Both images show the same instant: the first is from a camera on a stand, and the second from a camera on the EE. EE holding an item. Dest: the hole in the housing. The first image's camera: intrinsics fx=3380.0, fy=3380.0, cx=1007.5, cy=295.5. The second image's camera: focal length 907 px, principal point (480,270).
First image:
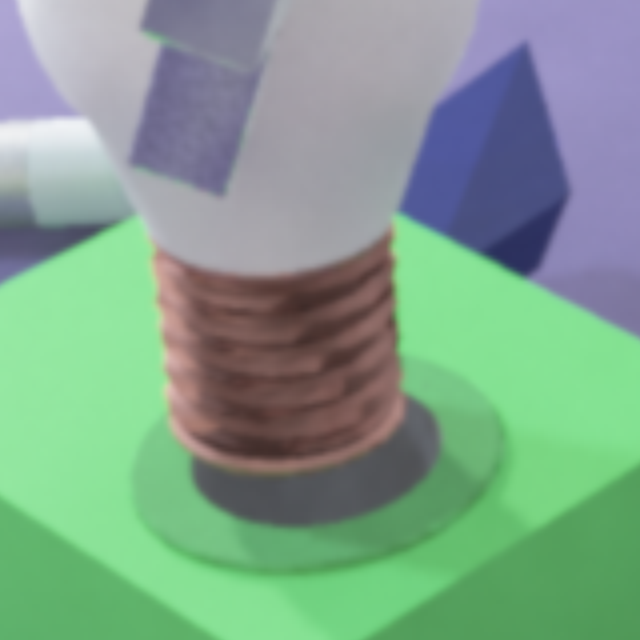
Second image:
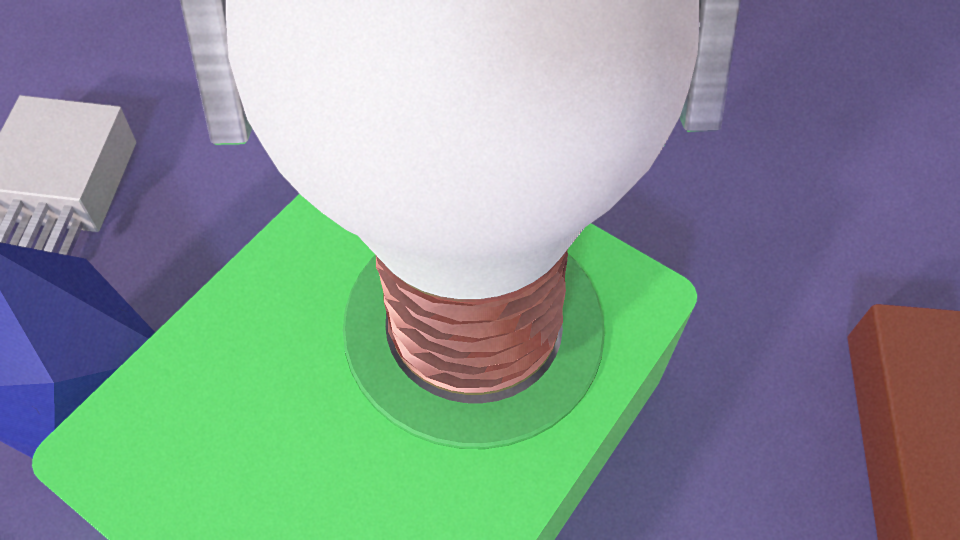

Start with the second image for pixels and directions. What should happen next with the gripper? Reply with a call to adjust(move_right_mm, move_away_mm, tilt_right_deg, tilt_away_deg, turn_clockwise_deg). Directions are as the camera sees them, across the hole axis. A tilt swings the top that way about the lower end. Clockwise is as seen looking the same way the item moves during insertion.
adjust(-0.1, 2.7, 3, -3, 0)
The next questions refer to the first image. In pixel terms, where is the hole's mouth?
(316,450)
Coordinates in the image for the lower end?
(287,415)
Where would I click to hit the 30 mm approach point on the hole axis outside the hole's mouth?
(280,220)
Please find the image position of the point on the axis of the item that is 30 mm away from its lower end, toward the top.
(268,176)
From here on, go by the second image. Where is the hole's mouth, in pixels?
(474,321)
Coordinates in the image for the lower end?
(475,322)
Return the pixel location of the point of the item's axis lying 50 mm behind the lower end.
(465,68)
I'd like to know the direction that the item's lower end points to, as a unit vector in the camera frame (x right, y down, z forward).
[0.02, 0.58, 0.82]
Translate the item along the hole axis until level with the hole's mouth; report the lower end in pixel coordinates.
(474,336)
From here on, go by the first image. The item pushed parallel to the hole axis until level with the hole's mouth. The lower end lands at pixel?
(293,449)
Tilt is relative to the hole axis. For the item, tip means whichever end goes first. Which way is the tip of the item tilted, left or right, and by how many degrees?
Left, 4 degrees
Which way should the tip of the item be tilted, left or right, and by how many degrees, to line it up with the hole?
Right, 4 degrees
